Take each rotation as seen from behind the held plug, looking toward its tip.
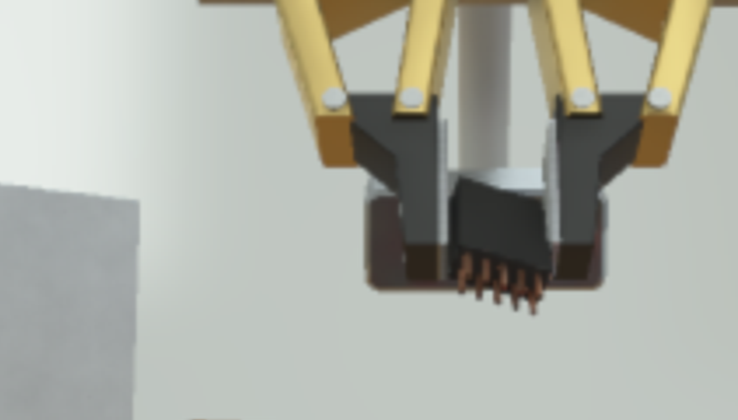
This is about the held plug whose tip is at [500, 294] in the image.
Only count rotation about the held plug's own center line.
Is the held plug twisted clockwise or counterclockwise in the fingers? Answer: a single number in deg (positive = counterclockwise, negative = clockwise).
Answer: 19
